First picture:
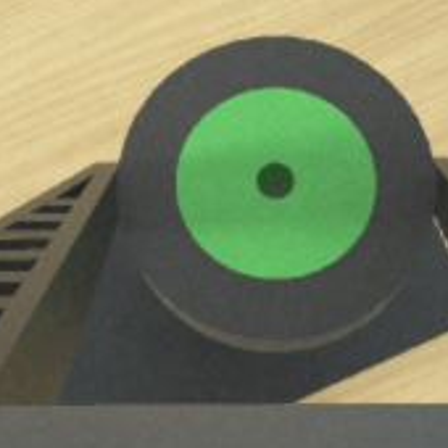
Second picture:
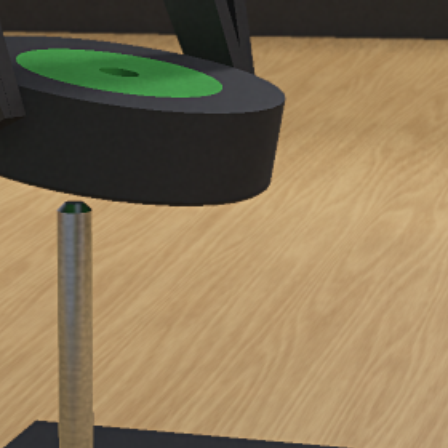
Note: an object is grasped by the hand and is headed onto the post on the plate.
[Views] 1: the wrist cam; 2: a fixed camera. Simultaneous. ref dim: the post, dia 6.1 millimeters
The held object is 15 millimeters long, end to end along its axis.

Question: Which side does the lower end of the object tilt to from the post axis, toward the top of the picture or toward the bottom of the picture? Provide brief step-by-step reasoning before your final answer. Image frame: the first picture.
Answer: Lower end at [274, 205]
10 mm back along its center line: [274, 189]
If it were straight, that would be at [278, 197]
The difference has a component of 8.2 px toward the top of the picture
At about 5.49 px/mm, that's 8.2 / 5.49 = 1.5 mm
Its rear end leans asin(1.5 / 10) = 9° that way, so its lower end points toward the bottom of the picture
=> down
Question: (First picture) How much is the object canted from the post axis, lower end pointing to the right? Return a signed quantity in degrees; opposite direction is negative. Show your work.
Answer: Lower end at [274, 205]
10 mm back along its center line: [274, 189]
If it were straight, that would be at [278, 197]
The difference has a component of 3.1 px to the left
At about 5.54 px/mm, that's 3.1 / 5.54 = 0.6 mm
Its rear end leans asin(0.6 / 10) = 3° that way, so its lower end points to the right
=> 3
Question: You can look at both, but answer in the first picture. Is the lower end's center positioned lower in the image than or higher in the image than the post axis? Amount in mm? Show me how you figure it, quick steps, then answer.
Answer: Lower end at [274, 205], post at [277, 240]
Gap along the axis ≈ 7.7 mm
Pushed straight on, it lands at [271, 210]
Its miss has a component of 30.8 px toward the top of the picture
Scale that way ≈ 5.02 px/mm
Offset = 30.8 / 5.02 = 6.1 mm
=> higher, 6.1 mm
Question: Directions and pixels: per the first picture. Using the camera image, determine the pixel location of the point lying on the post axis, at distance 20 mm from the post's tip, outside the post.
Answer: [286, 230]
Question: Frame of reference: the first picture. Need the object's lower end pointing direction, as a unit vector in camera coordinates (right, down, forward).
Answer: [0.04, 0.30, 0.95]
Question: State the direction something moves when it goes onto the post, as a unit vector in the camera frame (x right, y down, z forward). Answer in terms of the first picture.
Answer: [-0.02, 0.15, 0.99]
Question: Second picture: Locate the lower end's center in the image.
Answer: [105, 161]
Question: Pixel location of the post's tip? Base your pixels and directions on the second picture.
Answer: [74, 202]
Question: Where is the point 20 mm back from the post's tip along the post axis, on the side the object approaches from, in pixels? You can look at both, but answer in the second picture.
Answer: [73, 86]
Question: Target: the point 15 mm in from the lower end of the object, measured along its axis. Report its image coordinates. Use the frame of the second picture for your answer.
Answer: [118, 74]
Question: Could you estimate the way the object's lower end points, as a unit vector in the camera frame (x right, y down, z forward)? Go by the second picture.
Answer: [-0.12, 0.94, 0.33]
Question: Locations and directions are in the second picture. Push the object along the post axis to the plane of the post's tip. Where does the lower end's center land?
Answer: [105, 205]
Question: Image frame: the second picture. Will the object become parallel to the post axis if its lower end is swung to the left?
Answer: no
